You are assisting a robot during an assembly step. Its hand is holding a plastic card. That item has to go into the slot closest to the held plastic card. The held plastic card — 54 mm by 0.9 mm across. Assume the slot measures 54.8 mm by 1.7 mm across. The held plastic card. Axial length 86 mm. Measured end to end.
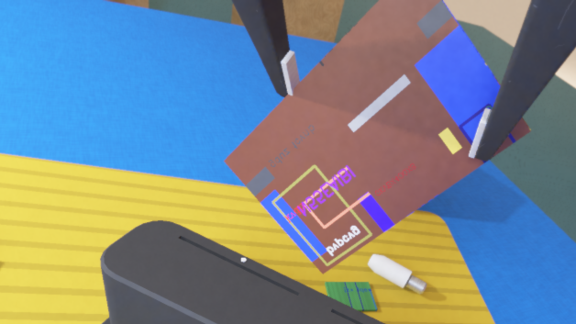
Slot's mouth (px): (238, 265)
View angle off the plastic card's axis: 55.7 degrees
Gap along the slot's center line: 0.0288 m

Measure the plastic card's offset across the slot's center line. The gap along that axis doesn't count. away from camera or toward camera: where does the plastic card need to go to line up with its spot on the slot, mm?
away from camera, 1.4 mm
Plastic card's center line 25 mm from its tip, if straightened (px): (287, 162)

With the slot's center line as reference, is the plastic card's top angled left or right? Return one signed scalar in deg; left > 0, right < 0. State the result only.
-29.8
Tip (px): (275, 219)

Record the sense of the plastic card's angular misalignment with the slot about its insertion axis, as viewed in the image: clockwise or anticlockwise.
clockwise

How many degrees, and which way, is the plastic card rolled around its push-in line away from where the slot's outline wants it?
2.9° clockwise.
